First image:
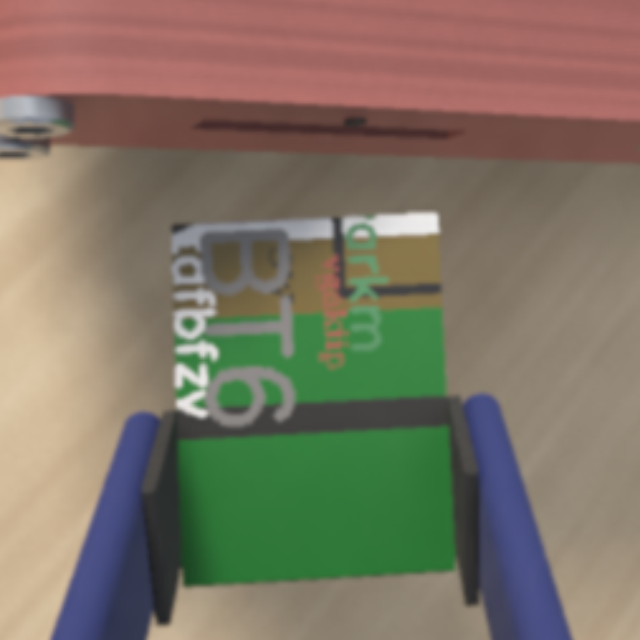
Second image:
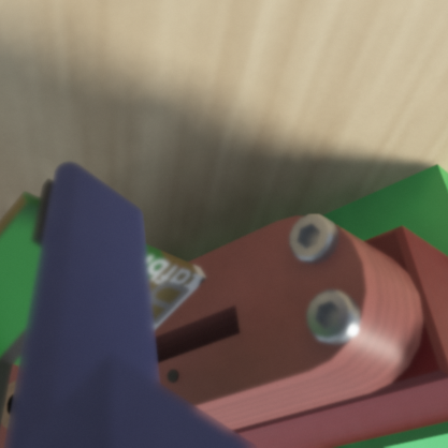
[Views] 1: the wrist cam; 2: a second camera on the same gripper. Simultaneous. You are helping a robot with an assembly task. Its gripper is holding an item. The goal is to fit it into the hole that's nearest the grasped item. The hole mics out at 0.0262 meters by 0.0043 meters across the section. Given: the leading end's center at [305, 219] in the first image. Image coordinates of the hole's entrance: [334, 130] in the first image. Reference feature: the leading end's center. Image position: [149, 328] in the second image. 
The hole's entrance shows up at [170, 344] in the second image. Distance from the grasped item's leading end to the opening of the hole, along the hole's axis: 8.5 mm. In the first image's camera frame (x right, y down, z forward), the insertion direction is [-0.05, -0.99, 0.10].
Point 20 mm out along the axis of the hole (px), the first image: [343, 344]
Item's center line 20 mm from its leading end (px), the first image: [314, 441]
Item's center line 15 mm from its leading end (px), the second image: [73, 303]
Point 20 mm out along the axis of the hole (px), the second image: [75, 314]
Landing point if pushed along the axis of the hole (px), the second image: [187, 340]
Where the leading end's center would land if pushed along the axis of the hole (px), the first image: [301, 127]
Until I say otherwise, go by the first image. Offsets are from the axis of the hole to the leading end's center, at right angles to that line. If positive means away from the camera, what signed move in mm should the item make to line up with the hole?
+2 mm
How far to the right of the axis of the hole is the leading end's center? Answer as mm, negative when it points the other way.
-3
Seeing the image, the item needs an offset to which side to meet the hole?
The right
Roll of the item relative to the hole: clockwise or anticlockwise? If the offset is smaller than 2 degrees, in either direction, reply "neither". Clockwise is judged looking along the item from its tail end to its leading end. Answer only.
Anticlockwise
